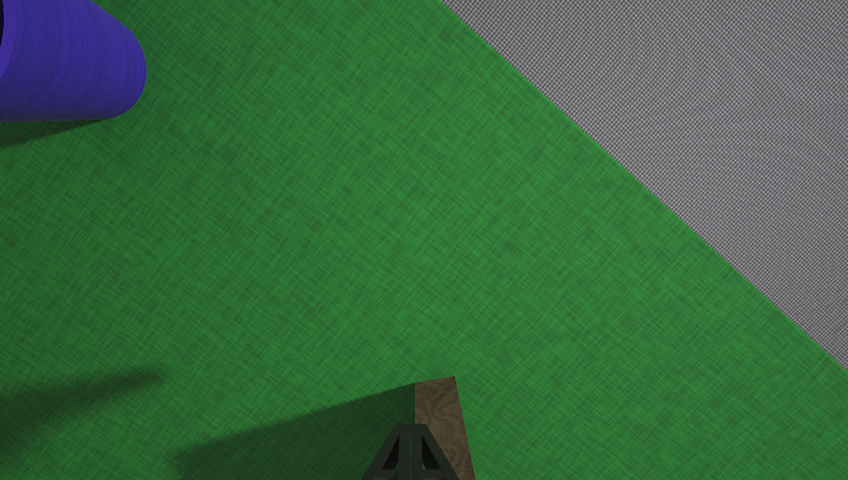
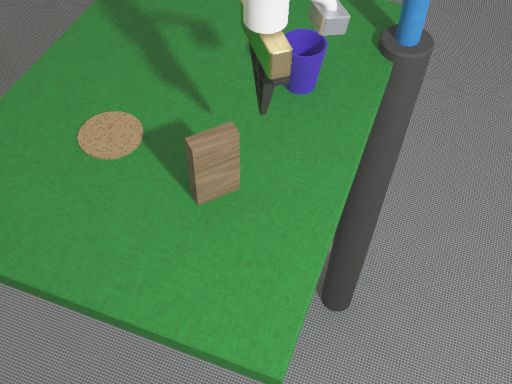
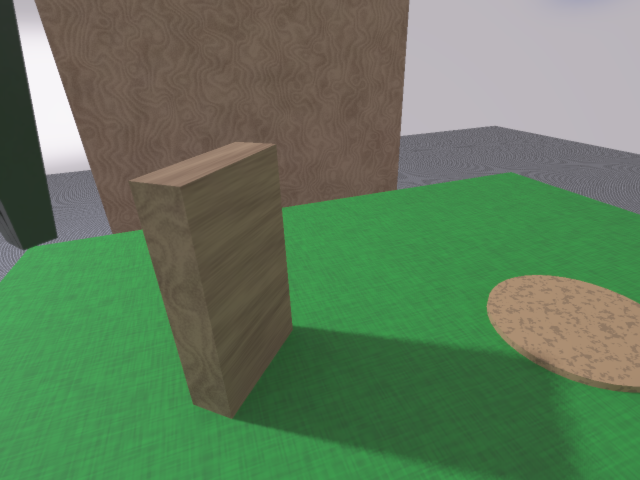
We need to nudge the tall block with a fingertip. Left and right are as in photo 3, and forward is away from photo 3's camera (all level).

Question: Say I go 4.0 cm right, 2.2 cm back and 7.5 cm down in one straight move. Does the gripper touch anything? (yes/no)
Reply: no
